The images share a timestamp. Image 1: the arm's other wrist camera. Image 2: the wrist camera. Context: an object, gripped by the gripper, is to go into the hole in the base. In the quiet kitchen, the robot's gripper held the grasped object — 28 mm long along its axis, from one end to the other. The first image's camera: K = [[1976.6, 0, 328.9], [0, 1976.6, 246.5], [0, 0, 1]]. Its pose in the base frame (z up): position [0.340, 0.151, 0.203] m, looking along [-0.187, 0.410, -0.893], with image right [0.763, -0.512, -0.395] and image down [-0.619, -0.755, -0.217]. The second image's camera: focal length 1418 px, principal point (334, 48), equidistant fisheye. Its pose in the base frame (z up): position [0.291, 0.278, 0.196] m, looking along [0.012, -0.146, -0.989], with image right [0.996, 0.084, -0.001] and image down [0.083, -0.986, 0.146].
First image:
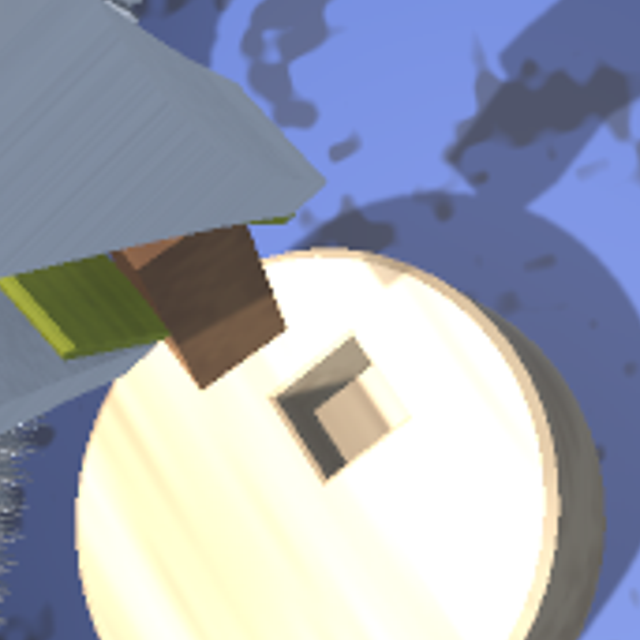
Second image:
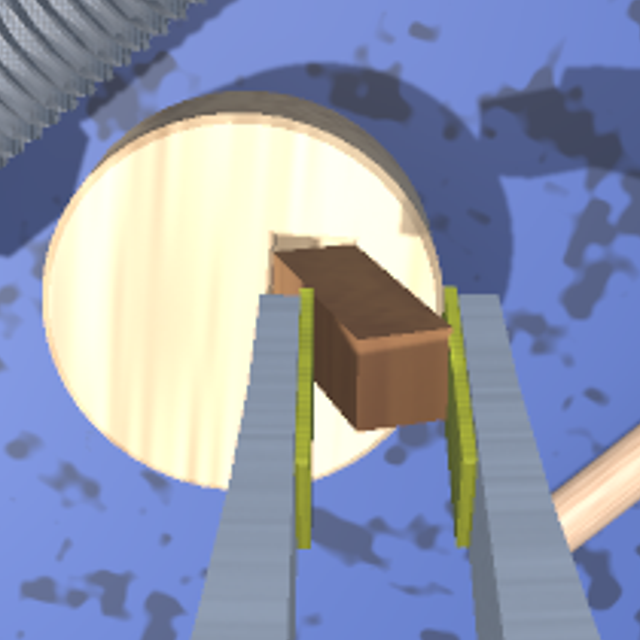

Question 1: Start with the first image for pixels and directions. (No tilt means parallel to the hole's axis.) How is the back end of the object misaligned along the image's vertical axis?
Tilted up

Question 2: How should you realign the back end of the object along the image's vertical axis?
Tilt it down

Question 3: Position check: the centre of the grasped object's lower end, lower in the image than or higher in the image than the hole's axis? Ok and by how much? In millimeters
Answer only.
higher, 3.3 mm

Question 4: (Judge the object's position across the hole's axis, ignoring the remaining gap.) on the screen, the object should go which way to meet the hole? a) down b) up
a

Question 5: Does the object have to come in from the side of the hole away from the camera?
Yes

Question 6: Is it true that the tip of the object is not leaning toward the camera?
Yes
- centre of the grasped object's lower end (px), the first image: (215, 321)
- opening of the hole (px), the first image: (338, 406)
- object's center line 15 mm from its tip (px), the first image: (184, 257)
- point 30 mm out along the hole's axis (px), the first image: (206, 357)
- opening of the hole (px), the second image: (311, 277)
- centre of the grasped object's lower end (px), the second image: (314, 287)
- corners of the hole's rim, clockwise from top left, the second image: (274, 235), (356, 242), (348, 318), (268, 312)
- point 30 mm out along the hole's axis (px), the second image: (307, 358)
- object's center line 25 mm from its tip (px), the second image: (392, 367)
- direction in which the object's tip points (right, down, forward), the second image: [-0.32, -0.17, 0.93]
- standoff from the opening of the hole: 22.2 mm
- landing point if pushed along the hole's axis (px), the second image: (316, 235)
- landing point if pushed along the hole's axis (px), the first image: (310, 361)

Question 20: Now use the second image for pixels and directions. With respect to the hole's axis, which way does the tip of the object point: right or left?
left

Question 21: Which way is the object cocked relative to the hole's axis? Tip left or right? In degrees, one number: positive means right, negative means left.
-19

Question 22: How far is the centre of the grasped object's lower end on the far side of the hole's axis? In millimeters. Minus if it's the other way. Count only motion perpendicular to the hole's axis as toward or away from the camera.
-5.8

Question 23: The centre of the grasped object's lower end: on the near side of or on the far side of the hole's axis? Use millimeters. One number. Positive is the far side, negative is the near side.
-5.8
